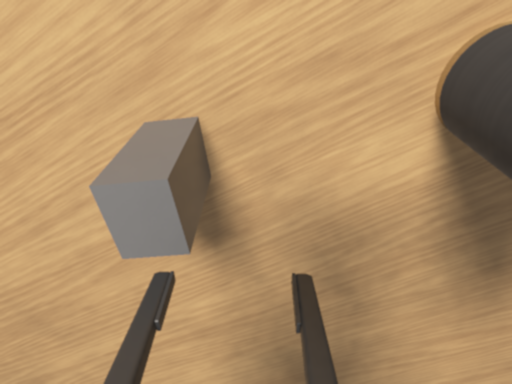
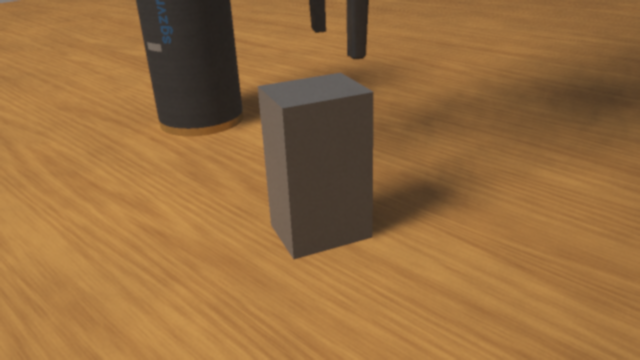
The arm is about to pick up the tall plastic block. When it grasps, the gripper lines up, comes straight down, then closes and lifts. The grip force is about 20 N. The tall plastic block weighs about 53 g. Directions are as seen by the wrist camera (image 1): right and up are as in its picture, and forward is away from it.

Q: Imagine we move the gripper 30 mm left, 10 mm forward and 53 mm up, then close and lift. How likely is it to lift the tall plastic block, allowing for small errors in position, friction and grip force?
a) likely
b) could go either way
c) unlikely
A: c
